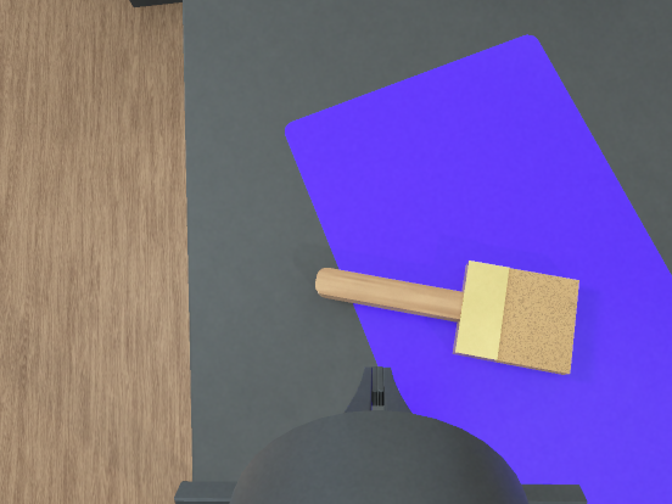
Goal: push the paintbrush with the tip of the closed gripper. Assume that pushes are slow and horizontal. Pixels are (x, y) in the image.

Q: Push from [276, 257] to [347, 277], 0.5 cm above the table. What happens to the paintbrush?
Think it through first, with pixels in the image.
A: In the image, it goes mostly right.
The center of mass is at [472, 309].
The push's line passes through the center of mass.
Pushing right, through the center of mass, slides it with almost no turn.
Answer: It slides along with almost no turn.
